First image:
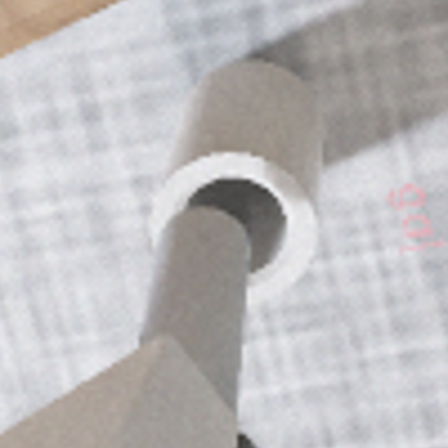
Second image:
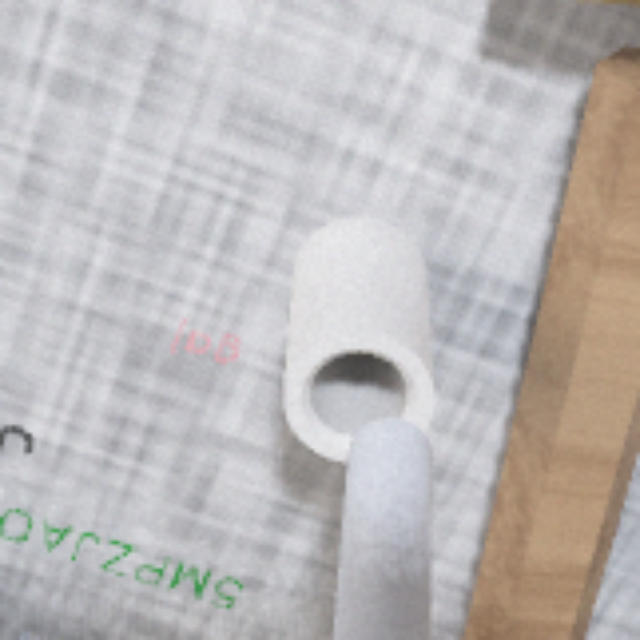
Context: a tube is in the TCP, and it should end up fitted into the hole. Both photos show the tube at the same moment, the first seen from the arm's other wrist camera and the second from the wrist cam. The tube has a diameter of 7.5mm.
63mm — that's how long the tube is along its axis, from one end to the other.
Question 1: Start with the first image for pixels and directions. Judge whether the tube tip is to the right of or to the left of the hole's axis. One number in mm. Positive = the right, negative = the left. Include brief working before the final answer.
Tip at (203, 249), hole at (233, 230)
Gap along the axis ≈ 9.2 mm
Pushed straight in, it lands at (213, 205)
Its miss has a component of 24.4 px to the left
Scale that way ≈ 11.84 px/mm
Offset = 24.4 / 11.84 = 2.1 mm
Answer: -2.1
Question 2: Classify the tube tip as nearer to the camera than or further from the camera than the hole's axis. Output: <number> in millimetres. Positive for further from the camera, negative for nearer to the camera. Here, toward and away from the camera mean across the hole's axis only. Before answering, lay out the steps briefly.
The first image: tip at (203, 249), hole at (233, 230)
The second image: tip at (390, 453), hole at (359, 400)
Let g be the gap along the axis, d the offset away from the first image's camera, and s the offset to the right in the first image
s ≈ -2.1 mm
In the first image it looks 1.9 mm out along the axis: 0.41 g + 0.91 d + 0.01 s = 1.9
In the second image it looks 4.7 mm out along the axis: 0.52 g - 0.61 d + 0.6 s = 4.7
Solving: g = 9.1 mm, d = -2.0 mm
Answer: -2.0
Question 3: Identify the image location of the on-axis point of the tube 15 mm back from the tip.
(191, 339)
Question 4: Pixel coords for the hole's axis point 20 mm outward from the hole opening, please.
(213, 337)
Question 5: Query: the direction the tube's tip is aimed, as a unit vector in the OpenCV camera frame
[0.00, -0.37, 0.93]
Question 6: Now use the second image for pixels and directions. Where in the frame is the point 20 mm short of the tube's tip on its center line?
(384, 594)
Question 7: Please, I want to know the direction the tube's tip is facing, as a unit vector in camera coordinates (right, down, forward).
[0.04, -0.60, 0.80]
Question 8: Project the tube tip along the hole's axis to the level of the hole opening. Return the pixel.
(389, 399)
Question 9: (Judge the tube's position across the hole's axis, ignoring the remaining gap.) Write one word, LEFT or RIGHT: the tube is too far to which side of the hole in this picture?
RIGHT
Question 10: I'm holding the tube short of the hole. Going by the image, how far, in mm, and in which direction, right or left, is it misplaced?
2.8 mm, right
